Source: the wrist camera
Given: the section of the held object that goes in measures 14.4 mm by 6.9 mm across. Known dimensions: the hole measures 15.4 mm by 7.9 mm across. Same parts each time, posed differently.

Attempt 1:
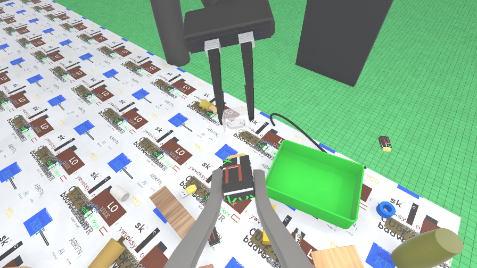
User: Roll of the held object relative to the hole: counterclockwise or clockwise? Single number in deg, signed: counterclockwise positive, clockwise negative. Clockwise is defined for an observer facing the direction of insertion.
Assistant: +1

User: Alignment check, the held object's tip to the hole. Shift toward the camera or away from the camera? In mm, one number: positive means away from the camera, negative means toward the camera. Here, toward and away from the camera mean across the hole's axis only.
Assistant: -1.1

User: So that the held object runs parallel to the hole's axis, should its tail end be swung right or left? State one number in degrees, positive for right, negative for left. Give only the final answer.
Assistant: -3

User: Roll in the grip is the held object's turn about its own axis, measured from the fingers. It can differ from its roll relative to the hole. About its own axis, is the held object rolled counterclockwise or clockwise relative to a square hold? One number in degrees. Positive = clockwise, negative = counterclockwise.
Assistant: -12

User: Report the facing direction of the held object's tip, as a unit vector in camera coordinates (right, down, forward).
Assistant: [-0.04, -0.43, 0.90]

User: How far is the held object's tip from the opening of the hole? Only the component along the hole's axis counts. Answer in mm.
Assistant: 50.2 mm

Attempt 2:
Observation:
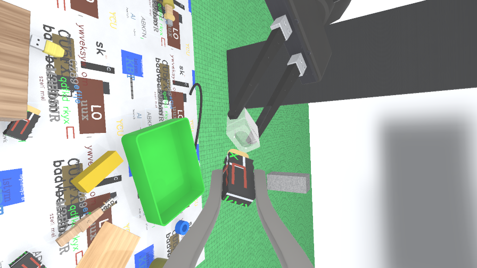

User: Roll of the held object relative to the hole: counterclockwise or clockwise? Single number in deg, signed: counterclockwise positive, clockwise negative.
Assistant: +34

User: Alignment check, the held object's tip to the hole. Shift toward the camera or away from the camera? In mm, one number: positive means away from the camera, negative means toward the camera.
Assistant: -2.0

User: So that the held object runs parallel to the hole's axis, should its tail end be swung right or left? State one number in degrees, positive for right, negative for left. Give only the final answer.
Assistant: 0

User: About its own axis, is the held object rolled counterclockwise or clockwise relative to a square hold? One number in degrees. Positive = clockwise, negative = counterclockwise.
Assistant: +26

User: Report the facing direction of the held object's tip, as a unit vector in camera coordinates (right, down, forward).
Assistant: [-0.01, -0.61, 0.79]

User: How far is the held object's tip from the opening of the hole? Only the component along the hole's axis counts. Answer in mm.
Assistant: 11.8 mm

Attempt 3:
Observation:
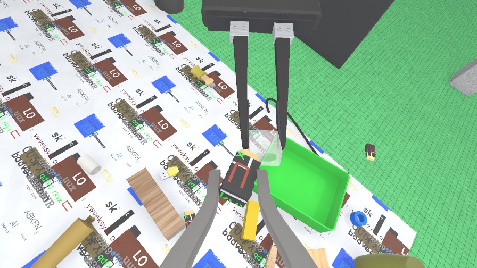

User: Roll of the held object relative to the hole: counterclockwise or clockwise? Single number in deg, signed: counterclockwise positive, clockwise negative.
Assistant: -18

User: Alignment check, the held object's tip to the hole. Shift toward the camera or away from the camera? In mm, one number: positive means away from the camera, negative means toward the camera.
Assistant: +11.6

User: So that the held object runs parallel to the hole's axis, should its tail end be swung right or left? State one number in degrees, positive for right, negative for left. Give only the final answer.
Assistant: +17

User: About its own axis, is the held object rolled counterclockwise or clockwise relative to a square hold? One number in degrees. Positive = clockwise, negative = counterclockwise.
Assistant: +20

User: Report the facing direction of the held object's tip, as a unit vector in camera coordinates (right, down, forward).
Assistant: [0.29, -0.58, 0.76]

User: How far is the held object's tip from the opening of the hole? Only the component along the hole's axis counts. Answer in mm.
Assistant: 7.9 mm

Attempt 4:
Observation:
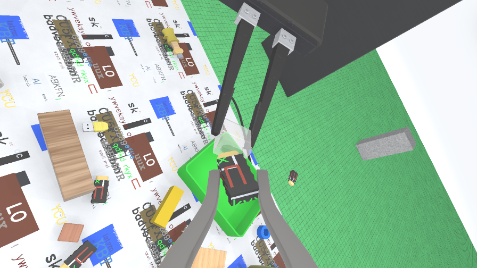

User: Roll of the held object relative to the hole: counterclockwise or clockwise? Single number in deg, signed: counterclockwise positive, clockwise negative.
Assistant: +30

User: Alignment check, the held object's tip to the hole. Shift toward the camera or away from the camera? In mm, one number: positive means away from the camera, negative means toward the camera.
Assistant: +1.3

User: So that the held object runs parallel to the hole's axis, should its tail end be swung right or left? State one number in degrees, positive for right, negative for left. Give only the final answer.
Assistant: -18

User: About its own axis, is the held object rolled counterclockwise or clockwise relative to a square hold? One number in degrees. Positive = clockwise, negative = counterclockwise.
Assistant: 0

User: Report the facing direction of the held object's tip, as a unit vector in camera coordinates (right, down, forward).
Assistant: [-0.30, -0.56, 0.77]

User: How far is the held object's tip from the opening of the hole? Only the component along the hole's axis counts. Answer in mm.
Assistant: 4.8 mm

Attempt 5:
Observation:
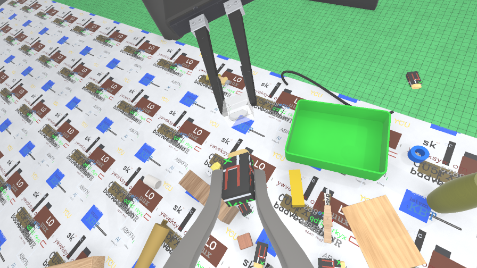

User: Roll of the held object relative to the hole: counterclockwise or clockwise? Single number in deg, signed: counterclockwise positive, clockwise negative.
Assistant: 0

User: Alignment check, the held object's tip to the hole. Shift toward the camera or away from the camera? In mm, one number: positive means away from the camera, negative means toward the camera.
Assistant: +0.1

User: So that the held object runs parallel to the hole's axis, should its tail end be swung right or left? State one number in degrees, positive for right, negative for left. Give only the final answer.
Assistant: 0

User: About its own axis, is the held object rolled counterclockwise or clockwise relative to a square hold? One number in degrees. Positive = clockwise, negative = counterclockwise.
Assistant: -24

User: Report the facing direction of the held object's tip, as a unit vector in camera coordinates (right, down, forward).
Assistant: [0.00, -0.62, 0.79]

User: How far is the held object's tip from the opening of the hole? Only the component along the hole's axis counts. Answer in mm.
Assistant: 43.9 mm

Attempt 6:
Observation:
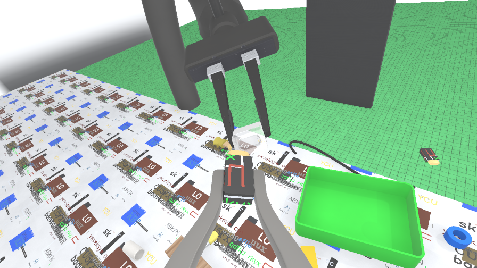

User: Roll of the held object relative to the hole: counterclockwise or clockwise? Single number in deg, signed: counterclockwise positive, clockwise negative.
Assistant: -27

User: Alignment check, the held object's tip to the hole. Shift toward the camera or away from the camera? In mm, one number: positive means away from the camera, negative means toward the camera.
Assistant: -3.6

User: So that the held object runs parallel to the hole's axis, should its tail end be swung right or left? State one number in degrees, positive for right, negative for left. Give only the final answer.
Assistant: -3

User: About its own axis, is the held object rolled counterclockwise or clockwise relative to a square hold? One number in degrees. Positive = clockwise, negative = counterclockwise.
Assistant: +7

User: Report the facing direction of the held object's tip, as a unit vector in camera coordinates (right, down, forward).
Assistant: [0.00, -0.62, 0.79]

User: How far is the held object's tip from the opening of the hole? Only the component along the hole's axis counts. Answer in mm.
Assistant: 12.8 mm

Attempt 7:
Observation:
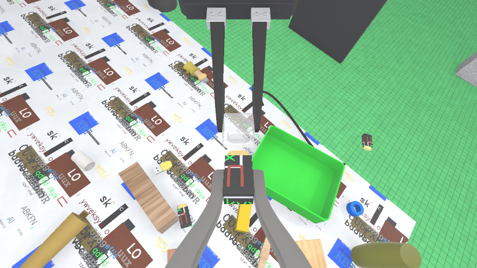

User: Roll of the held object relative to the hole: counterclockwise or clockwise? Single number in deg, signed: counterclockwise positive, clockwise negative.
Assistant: 0

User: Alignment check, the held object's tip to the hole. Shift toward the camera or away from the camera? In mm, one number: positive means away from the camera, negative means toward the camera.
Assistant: 0.0

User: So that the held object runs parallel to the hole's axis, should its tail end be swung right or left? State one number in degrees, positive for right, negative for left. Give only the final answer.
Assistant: 0

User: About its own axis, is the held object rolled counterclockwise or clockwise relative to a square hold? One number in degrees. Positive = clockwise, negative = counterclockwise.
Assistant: 0

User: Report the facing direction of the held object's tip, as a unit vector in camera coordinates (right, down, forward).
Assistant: [0.00, -0.62, 0.79]

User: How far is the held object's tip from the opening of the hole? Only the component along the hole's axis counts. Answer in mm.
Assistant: 14.8 mm

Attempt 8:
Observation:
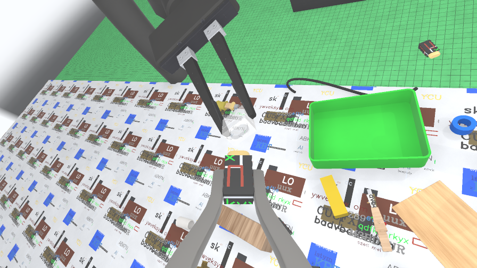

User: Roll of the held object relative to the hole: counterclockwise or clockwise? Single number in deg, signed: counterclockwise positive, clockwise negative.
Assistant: -39

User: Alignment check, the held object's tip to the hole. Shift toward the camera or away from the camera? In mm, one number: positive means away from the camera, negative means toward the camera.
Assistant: +0.5

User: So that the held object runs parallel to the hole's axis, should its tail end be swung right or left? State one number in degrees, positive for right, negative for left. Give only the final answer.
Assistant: +4

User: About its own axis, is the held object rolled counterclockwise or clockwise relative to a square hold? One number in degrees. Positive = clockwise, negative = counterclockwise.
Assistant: 0

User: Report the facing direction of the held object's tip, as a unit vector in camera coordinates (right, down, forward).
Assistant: [0.00, -0.62, 0.79]

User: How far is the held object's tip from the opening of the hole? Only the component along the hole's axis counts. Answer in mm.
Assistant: 27.6 mm
